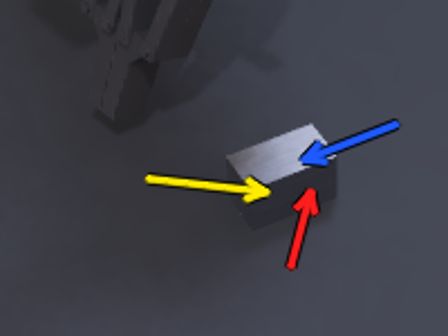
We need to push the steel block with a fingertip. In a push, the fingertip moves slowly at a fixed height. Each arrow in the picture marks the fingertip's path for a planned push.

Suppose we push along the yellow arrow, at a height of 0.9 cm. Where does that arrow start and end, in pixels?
From (148, 178) to (265, 191)

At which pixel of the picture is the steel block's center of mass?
(282, 177)

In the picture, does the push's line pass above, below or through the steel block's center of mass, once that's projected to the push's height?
Below it

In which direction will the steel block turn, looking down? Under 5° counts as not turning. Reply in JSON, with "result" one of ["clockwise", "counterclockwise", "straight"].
{"result": "counterclockwise"}
